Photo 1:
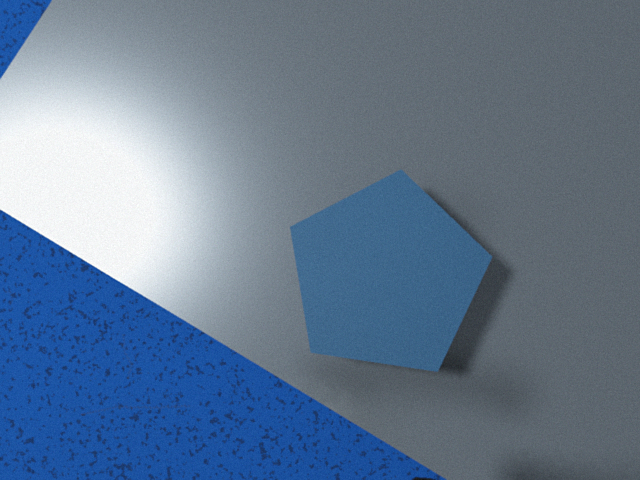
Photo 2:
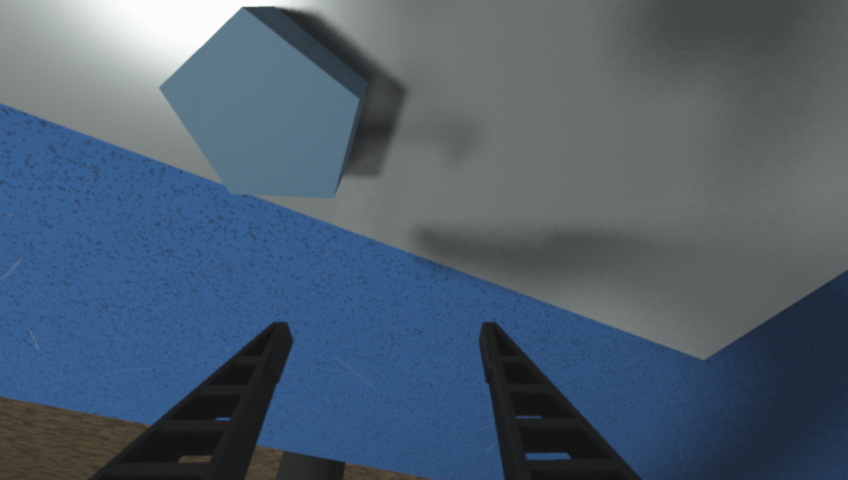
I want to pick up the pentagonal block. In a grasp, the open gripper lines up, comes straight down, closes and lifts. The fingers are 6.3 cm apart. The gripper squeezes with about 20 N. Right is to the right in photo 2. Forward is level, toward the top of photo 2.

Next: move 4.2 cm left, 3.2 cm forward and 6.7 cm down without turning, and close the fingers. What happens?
It's held firmly, and lifts cleanly.

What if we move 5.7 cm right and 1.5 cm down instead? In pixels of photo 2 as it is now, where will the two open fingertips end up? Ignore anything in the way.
(458, 297) and (626, 297)

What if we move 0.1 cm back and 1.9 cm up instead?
(271, 386) and (489, 386)
